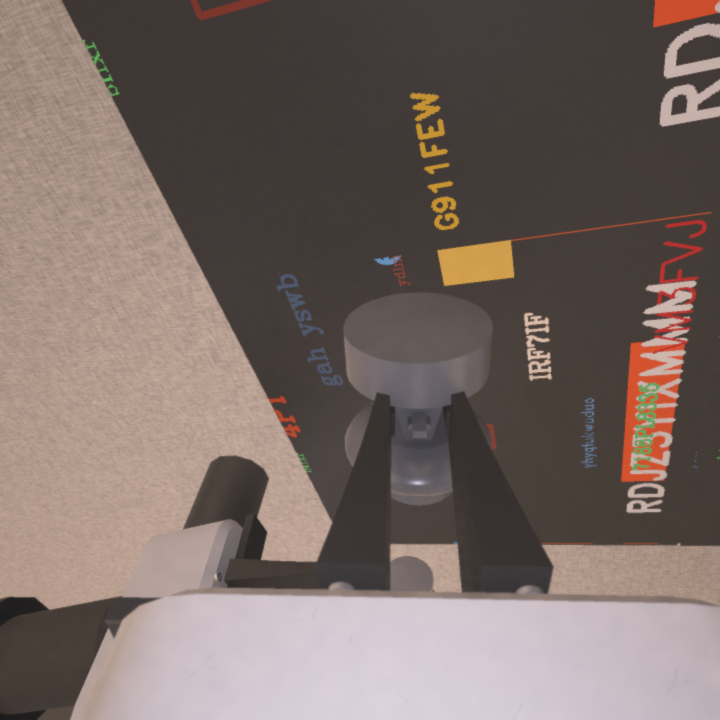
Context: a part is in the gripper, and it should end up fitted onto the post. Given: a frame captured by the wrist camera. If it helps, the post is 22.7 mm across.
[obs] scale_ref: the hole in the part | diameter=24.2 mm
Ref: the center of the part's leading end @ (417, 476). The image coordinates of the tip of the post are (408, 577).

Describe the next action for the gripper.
Tilt the part's tail end 2.9° to the near side, pivoting on its leading end. Move the part 3.8 mm left and 2.6 mm to the far side. Then guide it straight on.
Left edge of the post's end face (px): (382, 576)
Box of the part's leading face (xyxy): [378, 450, 457, 505]
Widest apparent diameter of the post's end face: 51 px
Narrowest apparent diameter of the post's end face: 44 px
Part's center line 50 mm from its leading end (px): (417, 364)
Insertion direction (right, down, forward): [0.05, 0.82, 0.57]
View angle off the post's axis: 34.3°
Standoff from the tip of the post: 67.5 mm
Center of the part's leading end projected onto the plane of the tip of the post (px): (416, 582)
